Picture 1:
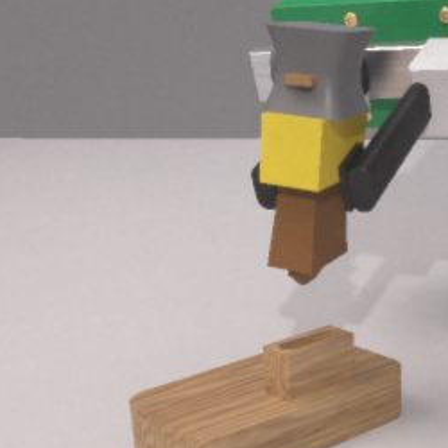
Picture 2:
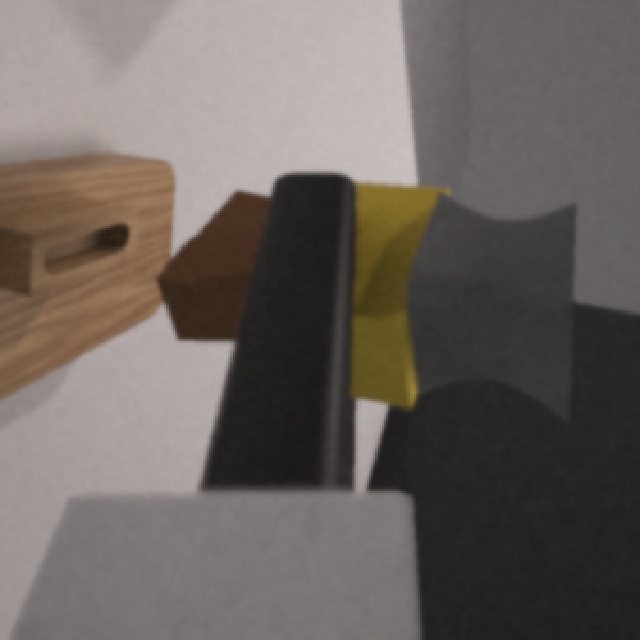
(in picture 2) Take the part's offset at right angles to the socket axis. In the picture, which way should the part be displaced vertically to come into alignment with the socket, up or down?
Down
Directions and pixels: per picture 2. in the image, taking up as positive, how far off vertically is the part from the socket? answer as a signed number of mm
+2 mm
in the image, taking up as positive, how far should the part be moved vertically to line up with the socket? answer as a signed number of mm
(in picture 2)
-2 mm
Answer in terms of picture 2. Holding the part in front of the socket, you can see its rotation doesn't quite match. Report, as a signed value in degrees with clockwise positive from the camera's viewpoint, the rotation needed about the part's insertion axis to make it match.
+24 degrees
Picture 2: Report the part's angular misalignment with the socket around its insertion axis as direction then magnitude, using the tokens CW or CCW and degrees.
CCW 24
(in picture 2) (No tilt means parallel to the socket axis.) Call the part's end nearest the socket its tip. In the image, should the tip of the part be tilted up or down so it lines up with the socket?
up
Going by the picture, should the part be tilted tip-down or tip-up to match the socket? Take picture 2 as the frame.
tip-up
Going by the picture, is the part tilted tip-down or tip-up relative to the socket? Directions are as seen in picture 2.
tip-down
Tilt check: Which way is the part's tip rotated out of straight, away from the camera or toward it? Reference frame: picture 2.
The tip is rotated 4° away from the camera.
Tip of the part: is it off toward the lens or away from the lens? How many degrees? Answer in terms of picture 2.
Away from the lens, 4°
